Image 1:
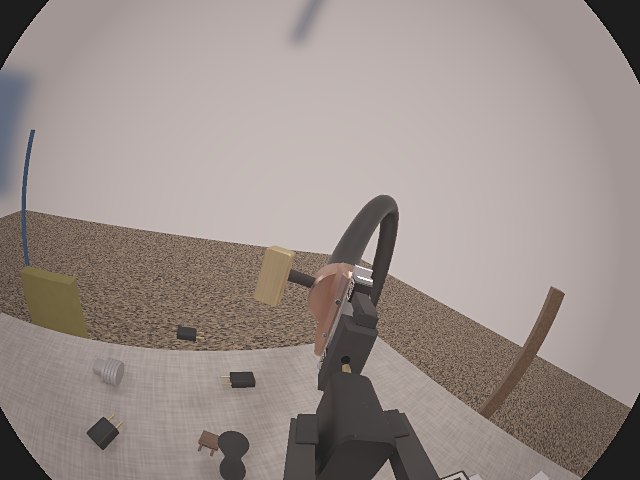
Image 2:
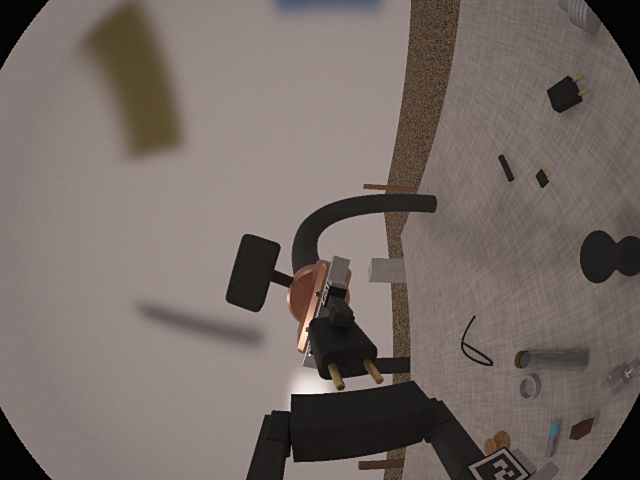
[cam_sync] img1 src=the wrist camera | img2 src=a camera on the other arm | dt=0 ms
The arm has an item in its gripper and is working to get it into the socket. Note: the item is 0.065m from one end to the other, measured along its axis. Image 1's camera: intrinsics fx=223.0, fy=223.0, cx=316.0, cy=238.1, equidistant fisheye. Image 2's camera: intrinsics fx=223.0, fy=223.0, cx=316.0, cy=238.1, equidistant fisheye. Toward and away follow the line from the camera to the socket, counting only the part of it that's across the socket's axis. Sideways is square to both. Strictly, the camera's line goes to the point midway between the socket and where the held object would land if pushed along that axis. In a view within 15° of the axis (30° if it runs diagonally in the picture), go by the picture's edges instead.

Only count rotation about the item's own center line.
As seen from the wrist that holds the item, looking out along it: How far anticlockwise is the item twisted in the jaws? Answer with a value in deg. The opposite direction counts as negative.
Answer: -15

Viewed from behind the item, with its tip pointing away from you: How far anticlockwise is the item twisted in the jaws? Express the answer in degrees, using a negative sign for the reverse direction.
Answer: -15

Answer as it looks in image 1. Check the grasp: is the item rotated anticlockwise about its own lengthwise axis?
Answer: No

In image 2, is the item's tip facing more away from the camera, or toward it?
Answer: Toward

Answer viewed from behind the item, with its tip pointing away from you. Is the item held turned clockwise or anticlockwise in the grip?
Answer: Clockwise
